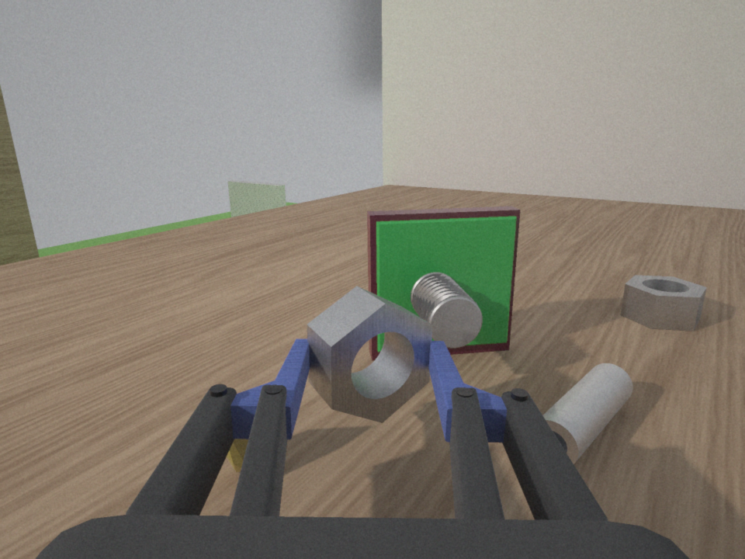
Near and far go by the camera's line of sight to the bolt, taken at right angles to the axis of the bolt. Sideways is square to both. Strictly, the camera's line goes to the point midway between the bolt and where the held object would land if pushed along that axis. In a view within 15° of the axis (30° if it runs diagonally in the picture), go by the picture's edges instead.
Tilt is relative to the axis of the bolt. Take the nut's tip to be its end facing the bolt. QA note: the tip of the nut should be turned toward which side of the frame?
Right
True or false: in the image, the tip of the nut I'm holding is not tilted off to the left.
False
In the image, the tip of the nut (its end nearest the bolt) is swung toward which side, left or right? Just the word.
left
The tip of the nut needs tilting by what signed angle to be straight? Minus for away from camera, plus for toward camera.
-10°
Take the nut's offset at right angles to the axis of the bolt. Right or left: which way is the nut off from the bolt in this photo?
It's off to the left.
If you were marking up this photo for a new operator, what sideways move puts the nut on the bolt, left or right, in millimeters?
Right, 38.2 mm
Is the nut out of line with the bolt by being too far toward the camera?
Yes
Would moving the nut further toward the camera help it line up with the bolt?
No
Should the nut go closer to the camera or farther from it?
Farther
